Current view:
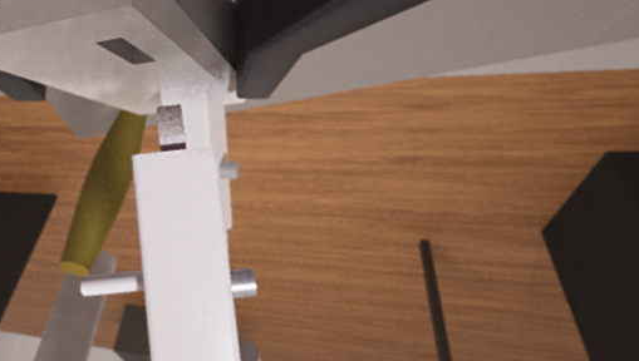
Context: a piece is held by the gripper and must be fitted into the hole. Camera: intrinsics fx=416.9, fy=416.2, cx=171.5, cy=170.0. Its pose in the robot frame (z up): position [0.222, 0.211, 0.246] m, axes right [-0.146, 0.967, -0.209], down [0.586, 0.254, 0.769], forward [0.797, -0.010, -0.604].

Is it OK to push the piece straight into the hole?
Not yet. Tilt the piece's back end 2° left and 5° to the far side, pivoting on its tip. Turn it 17° counterclockwise, as seen from its back end. Move the piece 4.9 mm left and 2.0 mm to the far side. Then guide it straight in.
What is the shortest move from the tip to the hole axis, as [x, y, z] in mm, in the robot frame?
[2.4, -4.7, 0.2]
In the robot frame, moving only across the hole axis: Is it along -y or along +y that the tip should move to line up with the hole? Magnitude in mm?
4.7 mm -y
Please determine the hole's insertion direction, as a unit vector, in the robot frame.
[-0.55, -0.31, -0.77]
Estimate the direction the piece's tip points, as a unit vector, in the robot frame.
[-0.47, -0.35, -0.81]
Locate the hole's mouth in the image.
[128, 52]
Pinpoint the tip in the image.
[171, 115]
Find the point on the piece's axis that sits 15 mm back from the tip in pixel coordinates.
[184, 239]
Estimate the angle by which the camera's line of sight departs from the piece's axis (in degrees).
76
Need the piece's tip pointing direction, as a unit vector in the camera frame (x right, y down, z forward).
[-0.11, -0.99, 0.11]
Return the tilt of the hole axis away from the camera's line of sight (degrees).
72
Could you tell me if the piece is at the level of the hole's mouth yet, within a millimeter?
No
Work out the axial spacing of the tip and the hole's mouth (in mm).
8.6
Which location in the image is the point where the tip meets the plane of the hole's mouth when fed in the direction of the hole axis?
[167, 45]
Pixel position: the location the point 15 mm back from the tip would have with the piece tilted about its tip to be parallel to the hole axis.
[178, 238]
